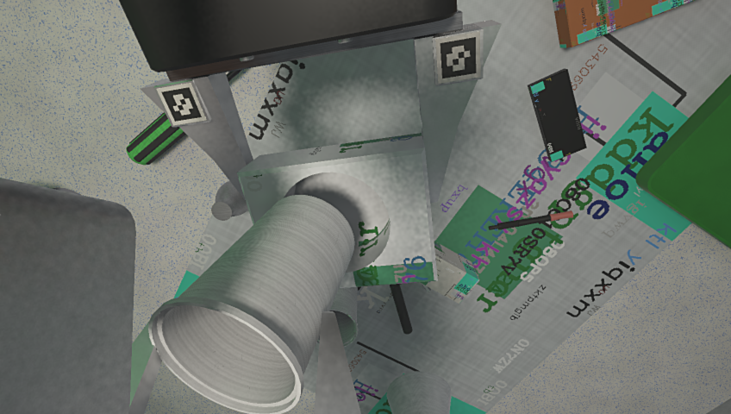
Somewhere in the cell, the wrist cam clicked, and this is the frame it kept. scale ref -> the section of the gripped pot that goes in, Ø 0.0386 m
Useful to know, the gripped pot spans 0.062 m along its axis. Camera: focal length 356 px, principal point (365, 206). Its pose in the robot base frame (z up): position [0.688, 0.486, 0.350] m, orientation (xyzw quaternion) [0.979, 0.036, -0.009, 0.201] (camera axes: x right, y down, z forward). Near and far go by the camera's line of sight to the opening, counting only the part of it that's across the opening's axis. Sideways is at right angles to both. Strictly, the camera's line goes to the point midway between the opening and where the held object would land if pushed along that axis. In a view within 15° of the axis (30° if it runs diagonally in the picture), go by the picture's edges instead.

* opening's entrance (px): (333, 225)
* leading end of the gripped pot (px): (310, 235)
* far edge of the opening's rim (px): (314, 268)
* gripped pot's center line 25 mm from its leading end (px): (283, 275)
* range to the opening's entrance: 15.5 cm
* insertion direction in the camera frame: [0.10, -0.41, 0.91]
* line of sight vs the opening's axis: 29.2 degrees
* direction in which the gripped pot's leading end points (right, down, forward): [0.26, -0.50, 0.83]
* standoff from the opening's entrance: 8.0 mm
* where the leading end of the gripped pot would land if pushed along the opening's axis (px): (314, 226)
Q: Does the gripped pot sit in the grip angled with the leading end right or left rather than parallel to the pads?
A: right
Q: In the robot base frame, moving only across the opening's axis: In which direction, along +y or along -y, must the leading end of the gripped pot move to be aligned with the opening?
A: +y
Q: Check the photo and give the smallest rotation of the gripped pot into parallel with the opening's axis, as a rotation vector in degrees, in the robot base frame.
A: [-7, 9, 0]
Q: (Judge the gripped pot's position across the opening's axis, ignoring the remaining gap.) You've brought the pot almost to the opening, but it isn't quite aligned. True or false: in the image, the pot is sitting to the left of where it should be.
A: True
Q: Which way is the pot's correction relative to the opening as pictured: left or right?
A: Right
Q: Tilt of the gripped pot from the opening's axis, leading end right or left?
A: right
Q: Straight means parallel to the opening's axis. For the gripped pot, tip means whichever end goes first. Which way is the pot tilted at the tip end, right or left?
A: Right
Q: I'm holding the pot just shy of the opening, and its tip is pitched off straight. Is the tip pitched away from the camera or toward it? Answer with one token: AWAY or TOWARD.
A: TOWARD
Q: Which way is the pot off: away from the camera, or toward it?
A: away
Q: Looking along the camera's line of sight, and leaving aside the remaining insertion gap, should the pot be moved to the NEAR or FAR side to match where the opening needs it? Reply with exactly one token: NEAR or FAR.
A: NEAR
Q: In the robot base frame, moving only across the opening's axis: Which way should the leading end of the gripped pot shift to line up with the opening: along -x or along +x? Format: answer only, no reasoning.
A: +x
